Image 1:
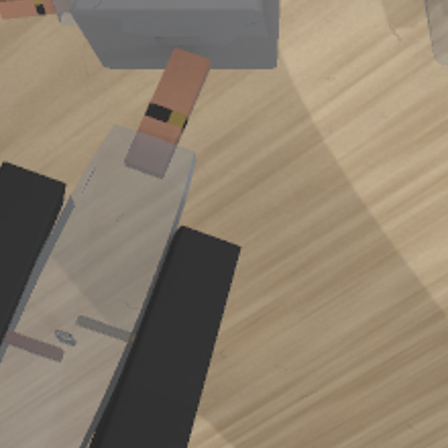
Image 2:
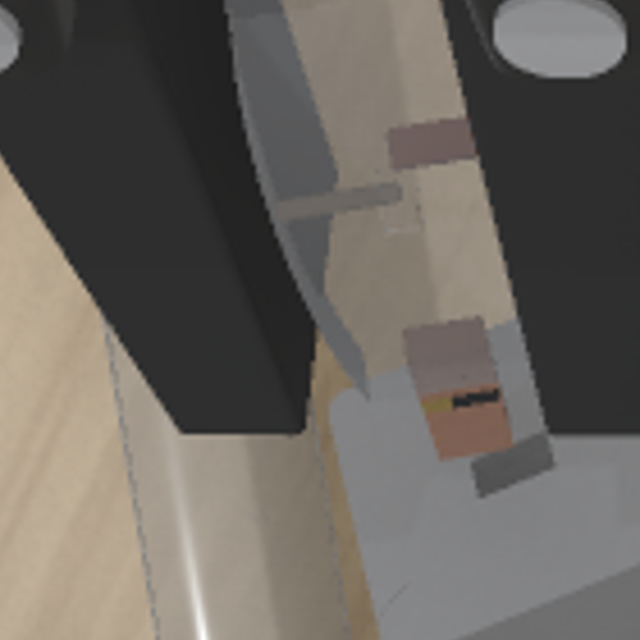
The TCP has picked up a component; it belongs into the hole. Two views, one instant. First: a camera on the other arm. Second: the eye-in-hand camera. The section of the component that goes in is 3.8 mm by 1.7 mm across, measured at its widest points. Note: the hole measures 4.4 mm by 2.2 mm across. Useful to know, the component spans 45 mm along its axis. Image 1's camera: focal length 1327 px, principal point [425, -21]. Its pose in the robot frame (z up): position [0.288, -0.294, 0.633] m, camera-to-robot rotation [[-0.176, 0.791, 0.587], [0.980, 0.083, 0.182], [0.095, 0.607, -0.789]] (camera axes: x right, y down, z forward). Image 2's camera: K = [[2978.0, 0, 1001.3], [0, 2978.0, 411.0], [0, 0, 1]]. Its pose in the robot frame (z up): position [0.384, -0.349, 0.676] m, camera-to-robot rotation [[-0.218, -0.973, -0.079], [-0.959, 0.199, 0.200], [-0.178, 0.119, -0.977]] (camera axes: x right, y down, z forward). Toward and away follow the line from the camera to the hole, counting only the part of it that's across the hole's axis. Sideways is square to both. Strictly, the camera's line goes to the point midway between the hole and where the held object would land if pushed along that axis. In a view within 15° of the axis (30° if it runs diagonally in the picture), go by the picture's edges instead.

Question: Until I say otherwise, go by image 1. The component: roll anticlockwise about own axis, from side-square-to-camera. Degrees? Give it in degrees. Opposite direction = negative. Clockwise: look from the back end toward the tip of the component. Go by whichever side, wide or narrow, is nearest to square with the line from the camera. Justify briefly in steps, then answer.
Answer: Across its tip, its midline runs from [175, 50] to [211, 62]
Square to the camera, that would run from [175, 49] to [211, 64]
So it's rolled about 12° anticlockwise
Answer: 12

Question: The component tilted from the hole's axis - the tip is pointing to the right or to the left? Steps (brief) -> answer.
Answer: Tip at [193, 56]
30 mm back along its center line: [66, 346]
If it were straight, that would be at [169, 366]
The difference has a component of 104.6 px to the left
At about 11.34 px/mm, that's 104.6 / 11.34 = 9.2 mm
Its back end leans asin(9.2 / 30) = 18° that way, so its tip points to the right
Answer: right

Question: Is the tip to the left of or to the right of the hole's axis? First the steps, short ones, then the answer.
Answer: Tip at [193, 56], hole at [178, 40]
Gap along the axis ≈ 1.1 mm
Pushed straight in, it lands at [194, 46]
Its miss has a component of 15.7 px to the right
Scale that way ≈ 10.18 px/mm
Offset = 15.7 / 10.18 = 1.5 mm
Answer: right

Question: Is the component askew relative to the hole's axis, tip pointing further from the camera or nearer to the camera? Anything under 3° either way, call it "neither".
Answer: neither

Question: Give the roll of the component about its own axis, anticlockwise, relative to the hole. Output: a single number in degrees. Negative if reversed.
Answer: -6

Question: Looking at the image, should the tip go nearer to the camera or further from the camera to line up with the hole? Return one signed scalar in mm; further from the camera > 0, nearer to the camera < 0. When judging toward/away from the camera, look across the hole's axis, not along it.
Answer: -1.3

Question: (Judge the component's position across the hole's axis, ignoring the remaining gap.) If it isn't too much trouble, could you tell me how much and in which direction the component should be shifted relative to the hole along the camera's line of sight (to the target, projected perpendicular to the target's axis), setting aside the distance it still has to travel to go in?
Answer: 1.3 mm toward the camera
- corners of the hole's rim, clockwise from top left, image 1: [154, 36], [199, 36], [202, 45], [158, 45]
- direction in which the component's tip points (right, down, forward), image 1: [0.30, -0.84, 0.46]
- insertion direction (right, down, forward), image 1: [0.00, -0.91, 0.42]
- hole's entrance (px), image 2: [512, 464]
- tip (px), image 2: [474, 440]
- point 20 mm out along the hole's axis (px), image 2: [332, 314]
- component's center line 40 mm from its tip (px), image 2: [357, 43]
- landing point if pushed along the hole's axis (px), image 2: [483, 447]

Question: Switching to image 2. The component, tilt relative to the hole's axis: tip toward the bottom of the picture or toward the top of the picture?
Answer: down

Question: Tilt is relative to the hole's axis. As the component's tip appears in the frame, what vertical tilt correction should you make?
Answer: Tip tilted up
